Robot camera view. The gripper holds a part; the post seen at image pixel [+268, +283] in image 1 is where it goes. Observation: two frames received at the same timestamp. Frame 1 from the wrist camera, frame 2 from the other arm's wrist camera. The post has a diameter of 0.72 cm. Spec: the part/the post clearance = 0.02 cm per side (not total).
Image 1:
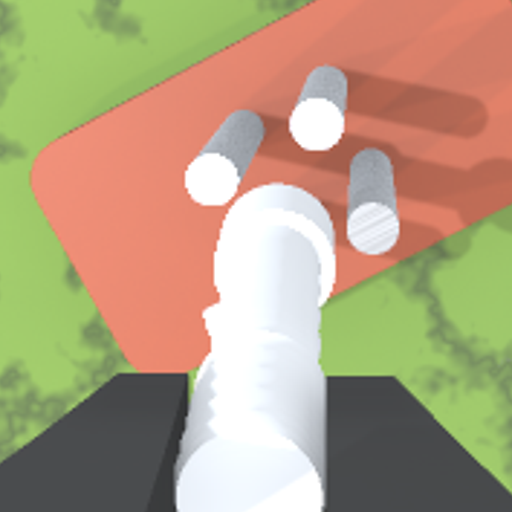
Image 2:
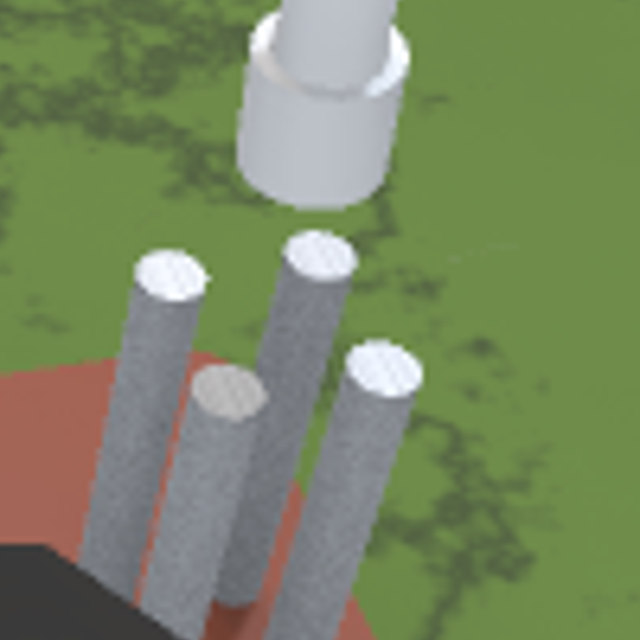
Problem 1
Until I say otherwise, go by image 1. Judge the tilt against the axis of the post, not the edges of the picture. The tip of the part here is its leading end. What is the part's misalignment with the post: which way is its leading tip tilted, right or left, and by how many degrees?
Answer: Left, 1.6 degrees
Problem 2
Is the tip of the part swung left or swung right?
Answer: It's swung left.
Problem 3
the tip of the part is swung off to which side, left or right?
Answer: left
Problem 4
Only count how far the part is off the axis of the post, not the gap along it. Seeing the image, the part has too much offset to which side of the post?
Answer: The right
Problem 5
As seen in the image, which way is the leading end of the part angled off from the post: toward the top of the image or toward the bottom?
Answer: top
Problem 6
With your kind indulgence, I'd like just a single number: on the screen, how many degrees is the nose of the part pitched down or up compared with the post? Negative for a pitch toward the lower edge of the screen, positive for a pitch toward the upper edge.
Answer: +3.5°
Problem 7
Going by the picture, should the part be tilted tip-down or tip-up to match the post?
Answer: tip-down
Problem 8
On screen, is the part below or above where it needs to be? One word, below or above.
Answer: above
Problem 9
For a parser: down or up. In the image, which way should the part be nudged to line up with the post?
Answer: down
